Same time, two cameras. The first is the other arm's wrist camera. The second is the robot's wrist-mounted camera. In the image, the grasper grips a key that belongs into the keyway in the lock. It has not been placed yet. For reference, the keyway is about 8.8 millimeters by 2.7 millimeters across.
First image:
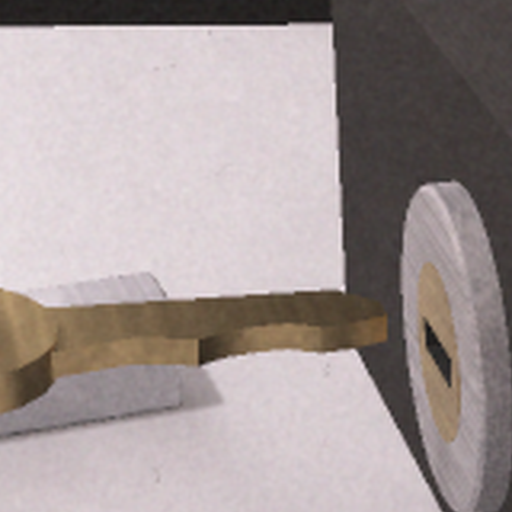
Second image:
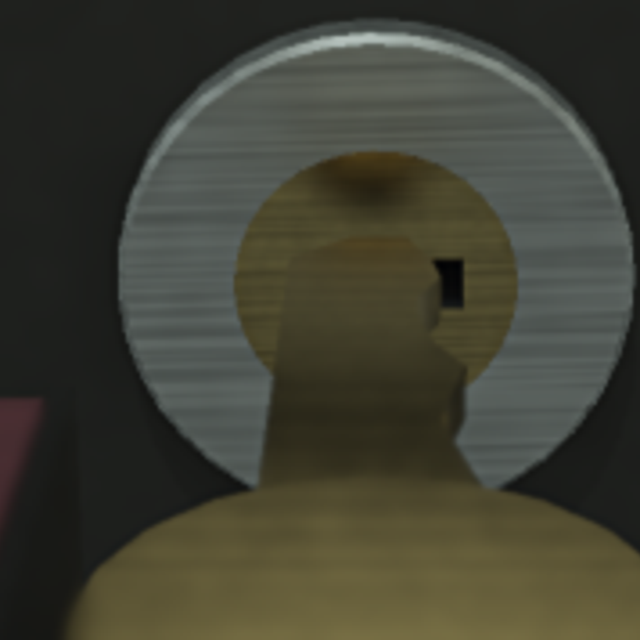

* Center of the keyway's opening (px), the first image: (438, 352)
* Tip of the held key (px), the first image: (383, 321)
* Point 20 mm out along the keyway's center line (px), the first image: (186, 385)
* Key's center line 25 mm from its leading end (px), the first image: (61, 342)
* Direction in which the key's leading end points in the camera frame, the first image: [0.98, -0.09, 0.18]
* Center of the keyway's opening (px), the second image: (376, 285)
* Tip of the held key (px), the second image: (379, 258)
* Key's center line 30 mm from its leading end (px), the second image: (377, 595)
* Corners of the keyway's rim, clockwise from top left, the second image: (287, 262), (463, 258), (464, 308), (289, 313)
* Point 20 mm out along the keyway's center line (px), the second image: (375, 503)
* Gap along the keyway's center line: 4 mm
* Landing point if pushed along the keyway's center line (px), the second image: (379, 221)
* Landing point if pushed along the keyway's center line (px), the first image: (438, 314)
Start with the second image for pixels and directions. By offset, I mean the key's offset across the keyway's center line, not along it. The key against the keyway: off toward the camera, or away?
toward the camera
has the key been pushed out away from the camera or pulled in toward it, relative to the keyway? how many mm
pulled in toward the camera, 3 mm
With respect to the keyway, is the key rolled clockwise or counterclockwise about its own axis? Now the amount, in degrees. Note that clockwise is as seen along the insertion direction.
Clockwise, 2 degrees
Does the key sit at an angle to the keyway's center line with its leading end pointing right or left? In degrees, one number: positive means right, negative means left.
0
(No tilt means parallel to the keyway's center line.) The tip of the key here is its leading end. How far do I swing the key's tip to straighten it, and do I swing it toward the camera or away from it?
4°, toward the camera
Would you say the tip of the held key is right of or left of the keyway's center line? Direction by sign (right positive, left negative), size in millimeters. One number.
0
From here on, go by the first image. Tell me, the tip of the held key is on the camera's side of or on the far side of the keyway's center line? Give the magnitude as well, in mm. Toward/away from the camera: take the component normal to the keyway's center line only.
Camera's side, 2 mm
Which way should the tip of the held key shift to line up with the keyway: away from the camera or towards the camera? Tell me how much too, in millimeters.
Away, 2 mm
